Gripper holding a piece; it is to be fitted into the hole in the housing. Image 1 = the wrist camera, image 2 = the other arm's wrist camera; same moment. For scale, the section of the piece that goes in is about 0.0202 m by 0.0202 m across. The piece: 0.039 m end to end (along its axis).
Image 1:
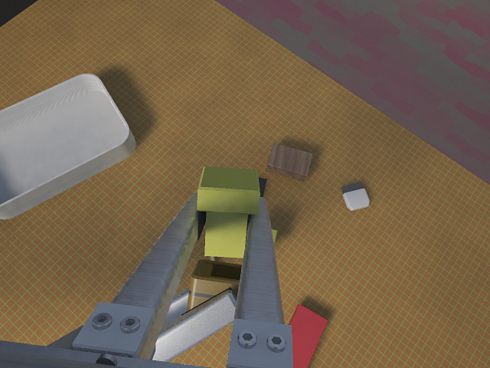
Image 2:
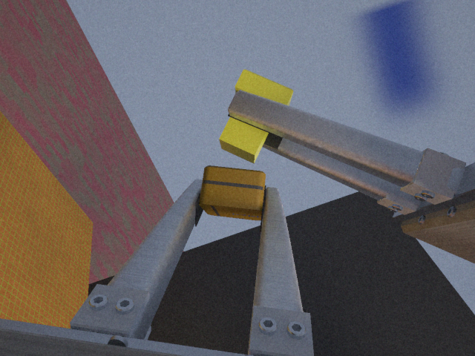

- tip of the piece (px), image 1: (225, 245)
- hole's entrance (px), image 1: (232, 271)
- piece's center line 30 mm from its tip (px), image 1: (228, 194)
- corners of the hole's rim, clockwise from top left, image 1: (213, 262), (252, 268), (253, 281), (210, 275)
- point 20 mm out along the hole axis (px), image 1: (237, 234)
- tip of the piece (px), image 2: (237, 151)
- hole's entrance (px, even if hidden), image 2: (236, 177)
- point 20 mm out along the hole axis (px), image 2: (241, 143)
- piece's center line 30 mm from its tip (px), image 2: (260, 103)
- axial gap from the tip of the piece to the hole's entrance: 13 mm
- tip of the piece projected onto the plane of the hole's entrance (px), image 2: (234, 174)
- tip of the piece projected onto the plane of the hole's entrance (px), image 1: (222, 269)
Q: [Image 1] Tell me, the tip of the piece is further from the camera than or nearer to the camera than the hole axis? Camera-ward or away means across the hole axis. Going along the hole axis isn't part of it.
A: further
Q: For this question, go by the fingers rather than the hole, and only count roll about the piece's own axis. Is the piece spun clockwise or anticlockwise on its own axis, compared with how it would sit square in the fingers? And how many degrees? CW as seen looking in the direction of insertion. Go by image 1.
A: anticlockwise, 6 degrees
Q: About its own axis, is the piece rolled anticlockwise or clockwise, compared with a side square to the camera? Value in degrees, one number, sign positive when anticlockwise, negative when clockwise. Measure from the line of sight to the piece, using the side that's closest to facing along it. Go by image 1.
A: 0
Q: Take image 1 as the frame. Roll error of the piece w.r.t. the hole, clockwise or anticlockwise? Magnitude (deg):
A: anticlockwise, 3 degrees
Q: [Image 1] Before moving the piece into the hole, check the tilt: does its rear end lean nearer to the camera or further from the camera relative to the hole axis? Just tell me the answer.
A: nearer
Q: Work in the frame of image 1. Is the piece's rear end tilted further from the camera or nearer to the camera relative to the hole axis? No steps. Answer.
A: nearer
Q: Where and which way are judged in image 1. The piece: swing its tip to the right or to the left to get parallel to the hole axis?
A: left
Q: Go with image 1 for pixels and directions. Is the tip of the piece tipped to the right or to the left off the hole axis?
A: right
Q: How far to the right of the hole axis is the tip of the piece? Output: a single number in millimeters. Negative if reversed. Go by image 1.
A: -6
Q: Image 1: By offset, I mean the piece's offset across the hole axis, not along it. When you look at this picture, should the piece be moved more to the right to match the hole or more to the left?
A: right
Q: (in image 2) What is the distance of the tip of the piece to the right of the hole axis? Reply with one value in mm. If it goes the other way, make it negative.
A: -1
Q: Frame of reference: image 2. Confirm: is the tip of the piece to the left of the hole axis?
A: yes
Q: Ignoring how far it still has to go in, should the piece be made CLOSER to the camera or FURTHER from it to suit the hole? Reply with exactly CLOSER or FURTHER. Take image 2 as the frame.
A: FURTHER
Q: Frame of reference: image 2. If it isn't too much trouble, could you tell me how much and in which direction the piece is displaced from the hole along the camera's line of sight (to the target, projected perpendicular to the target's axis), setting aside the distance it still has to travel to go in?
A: 6 mm toward the camera
